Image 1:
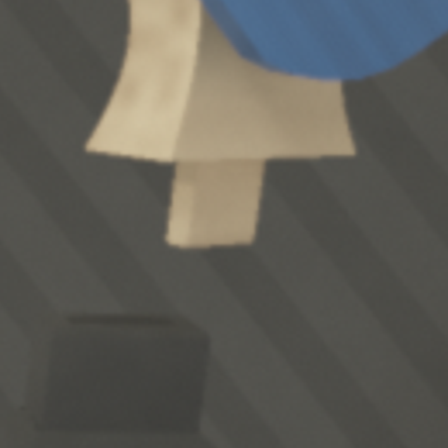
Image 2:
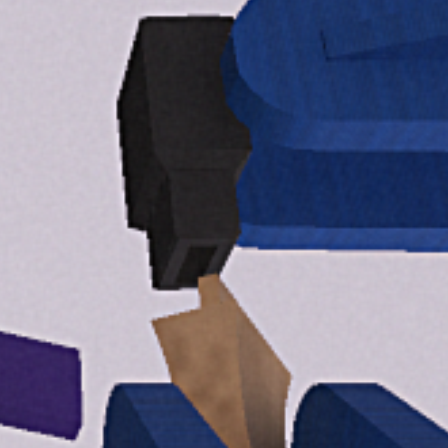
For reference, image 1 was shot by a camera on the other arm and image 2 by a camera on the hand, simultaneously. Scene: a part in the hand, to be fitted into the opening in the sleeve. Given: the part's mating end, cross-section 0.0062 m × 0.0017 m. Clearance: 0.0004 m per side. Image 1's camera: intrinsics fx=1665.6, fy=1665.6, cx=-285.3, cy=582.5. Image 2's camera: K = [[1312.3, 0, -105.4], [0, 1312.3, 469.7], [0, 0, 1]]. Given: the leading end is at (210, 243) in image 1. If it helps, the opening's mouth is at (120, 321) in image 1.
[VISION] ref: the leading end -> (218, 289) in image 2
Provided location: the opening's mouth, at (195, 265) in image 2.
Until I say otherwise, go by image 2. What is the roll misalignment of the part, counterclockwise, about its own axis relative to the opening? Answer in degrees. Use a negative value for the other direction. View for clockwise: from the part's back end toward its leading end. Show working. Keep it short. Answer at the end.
Across its leading end, its midline runs from (208, 292) to (227, 287)
Matched to the opening, that would run from (208, 289) to (227, 289)
So it's rolled about 31° counterclockwise
Answer: 31
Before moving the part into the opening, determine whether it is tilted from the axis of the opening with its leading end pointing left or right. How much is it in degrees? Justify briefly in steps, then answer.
Leading end at (218, 289)
10 mm back along its center line: (229, 393)
If it were straight, that would be at (230, 393)
The difference has a component of 1.4 px left
At about 12.04 px/mm, that's 1.4 / 12.04 = 0.1 mm
Its back end leans asin(0.1 / 10) = 1° that way, so its leading end points right
Answer: 1 degree right
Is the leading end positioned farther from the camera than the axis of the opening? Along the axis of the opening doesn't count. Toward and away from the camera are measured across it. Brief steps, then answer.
Image 2: leading end at (218, 289), opening at (195, 265)
Image 1: leading end at (210, 243), opening at (120, 321)
Let g be the gap along the axis, d the offset away from image 2's camera, and s the offset to the right in image 2
s ≈ 1.7 mm
In image 2 it looks 2.4 mm out along the axis: 0.88 g + 0.47 d = 2.4
In image 1 it looks 5.1 mm across the axis (right is positive): -0.86 d + 0.52 s = 5.1
Solving: g = 5.3 mm, d = -4.9 mm
Answer: no
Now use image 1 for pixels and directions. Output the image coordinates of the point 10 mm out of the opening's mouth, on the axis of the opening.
(137, 168)
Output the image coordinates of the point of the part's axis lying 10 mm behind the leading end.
(231, 84)
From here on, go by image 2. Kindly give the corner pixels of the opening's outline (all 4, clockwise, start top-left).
(189, 246), (218, 245), (200, 283), (173, 283)
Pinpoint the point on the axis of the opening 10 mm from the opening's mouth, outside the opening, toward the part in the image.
(206, 362)
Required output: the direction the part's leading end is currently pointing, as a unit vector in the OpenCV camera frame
[-0.01, -0.94, 0.35]
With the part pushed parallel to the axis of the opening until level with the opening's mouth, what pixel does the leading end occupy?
(211, 236)
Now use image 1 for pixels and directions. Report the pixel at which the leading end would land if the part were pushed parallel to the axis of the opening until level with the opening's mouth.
(199, 323)
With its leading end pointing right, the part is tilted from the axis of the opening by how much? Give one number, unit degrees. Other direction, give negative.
0
